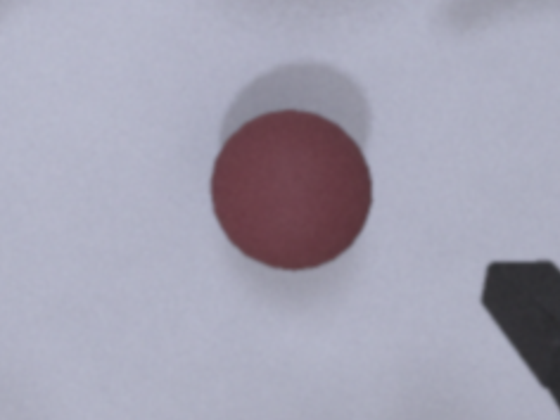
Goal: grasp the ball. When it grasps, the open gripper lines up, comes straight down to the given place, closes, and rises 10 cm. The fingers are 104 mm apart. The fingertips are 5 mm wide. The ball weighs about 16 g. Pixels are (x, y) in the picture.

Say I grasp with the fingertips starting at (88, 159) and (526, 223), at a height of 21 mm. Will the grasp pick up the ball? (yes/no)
yes
